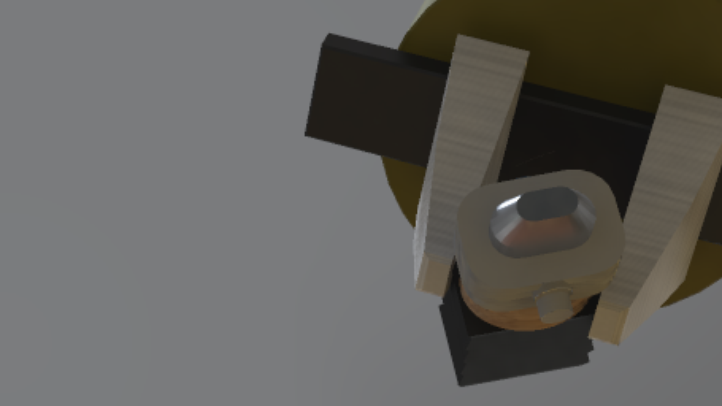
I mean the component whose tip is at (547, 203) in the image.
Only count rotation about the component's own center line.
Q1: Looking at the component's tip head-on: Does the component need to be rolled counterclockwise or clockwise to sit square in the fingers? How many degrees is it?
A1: clockwise, 29 deg
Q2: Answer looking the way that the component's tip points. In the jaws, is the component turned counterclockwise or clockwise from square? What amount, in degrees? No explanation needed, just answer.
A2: clockwise, 29 deg
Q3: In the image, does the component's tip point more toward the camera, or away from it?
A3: toward
